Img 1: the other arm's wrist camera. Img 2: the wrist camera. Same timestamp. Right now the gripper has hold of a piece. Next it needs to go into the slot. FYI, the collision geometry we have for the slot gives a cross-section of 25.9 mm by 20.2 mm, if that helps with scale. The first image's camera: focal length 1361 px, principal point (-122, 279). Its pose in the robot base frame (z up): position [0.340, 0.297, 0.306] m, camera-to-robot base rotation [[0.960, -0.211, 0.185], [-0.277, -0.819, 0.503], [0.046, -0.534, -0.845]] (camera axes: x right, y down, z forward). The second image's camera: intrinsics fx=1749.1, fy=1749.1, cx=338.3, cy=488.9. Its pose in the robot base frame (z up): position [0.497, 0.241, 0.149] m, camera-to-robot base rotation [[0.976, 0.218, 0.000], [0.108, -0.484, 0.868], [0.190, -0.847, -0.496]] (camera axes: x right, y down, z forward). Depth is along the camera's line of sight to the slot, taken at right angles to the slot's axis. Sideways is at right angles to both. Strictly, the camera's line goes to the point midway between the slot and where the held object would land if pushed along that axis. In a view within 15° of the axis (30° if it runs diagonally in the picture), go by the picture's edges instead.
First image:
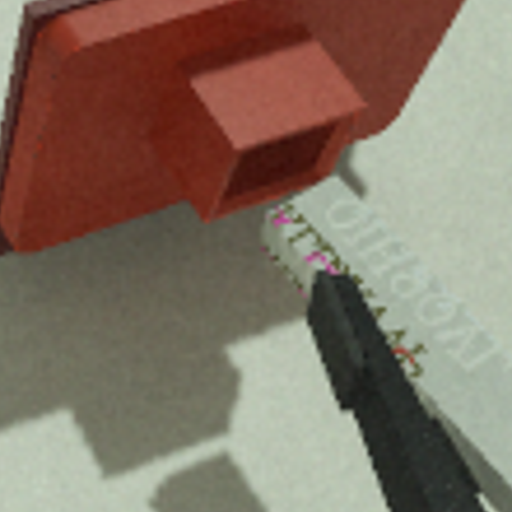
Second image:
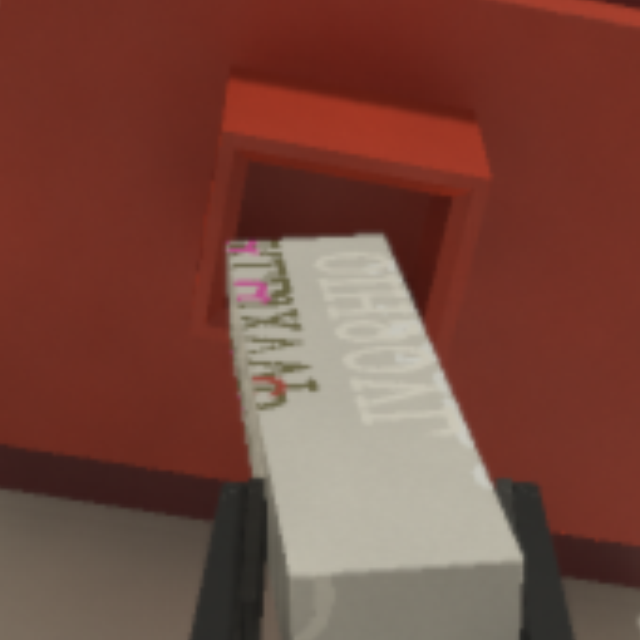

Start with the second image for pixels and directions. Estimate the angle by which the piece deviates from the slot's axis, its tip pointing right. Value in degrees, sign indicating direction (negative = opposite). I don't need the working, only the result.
-6
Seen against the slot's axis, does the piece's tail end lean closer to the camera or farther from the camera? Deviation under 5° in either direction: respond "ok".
ok
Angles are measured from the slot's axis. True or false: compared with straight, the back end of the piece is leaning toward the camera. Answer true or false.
true
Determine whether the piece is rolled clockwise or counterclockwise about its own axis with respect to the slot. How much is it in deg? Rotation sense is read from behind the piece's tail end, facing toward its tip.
11° counterclockwise
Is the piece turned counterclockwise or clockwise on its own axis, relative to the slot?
counterclockwise
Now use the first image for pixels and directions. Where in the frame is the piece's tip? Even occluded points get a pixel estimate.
(297, 210)
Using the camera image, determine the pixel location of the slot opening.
(283, 166)
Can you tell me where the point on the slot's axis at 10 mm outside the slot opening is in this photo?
(307, 200)
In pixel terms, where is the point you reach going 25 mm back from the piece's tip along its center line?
(372, 291)
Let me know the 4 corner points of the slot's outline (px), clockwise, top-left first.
(247, 155), (346, 121), (317, 176), (222, 209)
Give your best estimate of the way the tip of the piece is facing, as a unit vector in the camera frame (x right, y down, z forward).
[-0.48, -0.71, 0.51]
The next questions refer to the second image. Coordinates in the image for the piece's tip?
(306, 289)
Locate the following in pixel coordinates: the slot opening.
(336, 259)
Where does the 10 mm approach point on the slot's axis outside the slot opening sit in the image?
(337, 291)
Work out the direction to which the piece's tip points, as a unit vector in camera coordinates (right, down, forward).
[-0.12, -0.46, 0.88]
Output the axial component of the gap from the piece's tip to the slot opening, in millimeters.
12
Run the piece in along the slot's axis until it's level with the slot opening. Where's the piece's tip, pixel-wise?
(306, 251)
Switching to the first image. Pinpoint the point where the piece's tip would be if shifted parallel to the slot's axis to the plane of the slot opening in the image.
(269, 170)
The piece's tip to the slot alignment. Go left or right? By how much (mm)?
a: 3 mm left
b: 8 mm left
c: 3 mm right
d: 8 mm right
c
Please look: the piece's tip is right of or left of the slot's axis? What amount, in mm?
3 mm left
